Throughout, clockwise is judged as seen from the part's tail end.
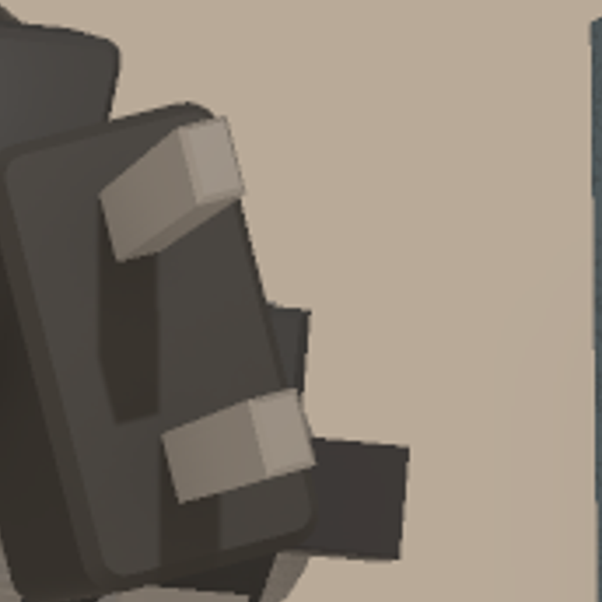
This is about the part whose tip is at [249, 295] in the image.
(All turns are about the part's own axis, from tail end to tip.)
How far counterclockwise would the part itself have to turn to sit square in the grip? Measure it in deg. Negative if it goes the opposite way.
+20
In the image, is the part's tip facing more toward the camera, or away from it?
toward
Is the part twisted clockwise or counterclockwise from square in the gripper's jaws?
clockwise
